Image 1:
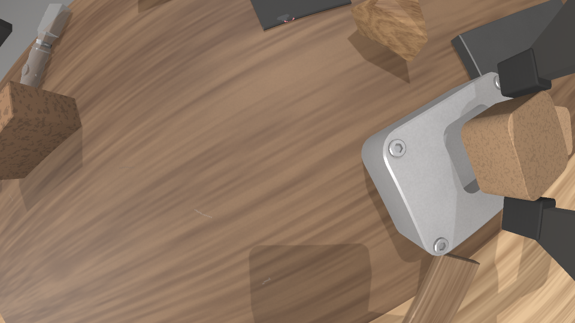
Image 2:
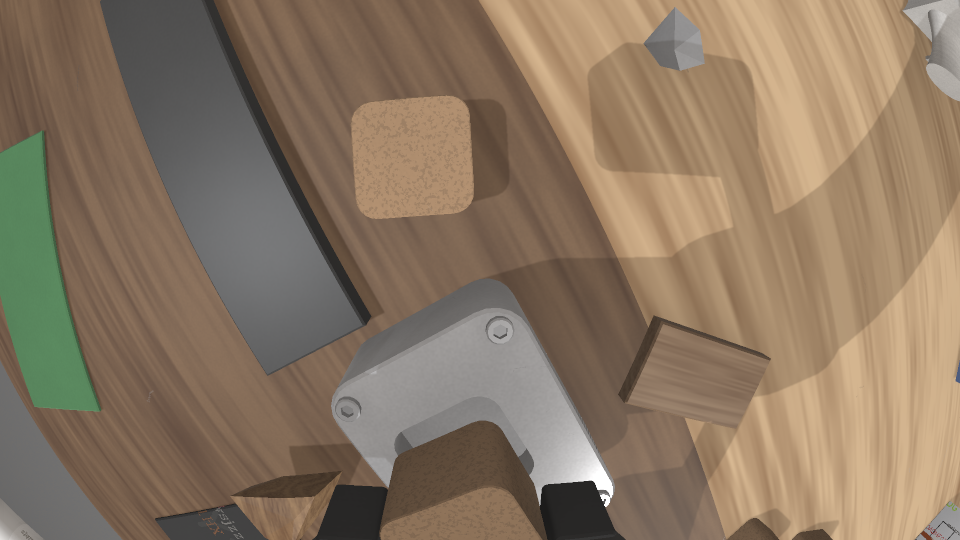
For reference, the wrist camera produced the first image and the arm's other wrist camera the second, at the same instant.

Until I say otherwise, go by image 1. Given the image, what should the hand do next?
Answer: Twist the held block 2° counterclockwise, as seen from its rear end. Then push it straight in.

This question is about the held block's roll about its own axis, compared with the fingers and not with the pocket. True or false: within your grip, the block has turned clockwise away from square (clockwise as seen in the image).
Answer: False

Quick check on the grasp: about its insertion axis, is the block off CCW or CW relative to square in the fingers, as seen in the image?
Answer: CCW

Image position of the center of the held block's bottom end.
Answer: x=494, y=147

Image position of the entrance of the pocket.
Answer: x=479, y=148

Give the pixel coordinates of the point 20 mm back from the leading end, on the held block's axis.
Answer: x=537, y=144

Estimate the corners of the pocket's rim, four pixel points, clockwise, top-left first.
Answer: x=438, y=131, x=486, y=99, x=511, y=162, x=467, y=199

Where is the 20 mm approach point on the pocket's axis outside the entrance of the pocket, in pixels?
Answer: x=516, y=145

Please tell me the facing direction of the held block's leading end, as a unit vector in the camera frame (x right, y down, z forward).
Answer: [0.00, 0.00, 1.00]

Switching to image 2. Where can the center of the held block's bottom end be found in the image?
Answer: x=465, y=479

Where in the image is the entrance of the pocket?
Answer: x=465, y=457

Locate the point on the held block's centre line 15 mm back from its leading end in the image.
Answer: x=466, y=525

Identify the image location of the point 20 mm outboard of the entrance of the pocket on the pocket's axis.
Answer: x=467, y=513

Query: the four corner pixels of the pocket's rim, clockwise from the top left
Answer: x=384, y=438, x=488, y=388, x=541, y=471, x=445, y=514

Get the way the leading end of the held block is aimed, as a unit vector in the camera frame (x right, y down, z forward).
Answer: [-0.04, -0.19, 0.98]

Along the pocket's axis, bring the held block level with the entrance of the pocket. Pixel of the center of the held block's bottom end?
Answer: x=464, y=457

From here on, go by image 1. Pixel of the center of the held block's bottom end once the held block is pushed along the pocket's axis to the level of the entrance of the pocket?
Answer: x=479, y=147
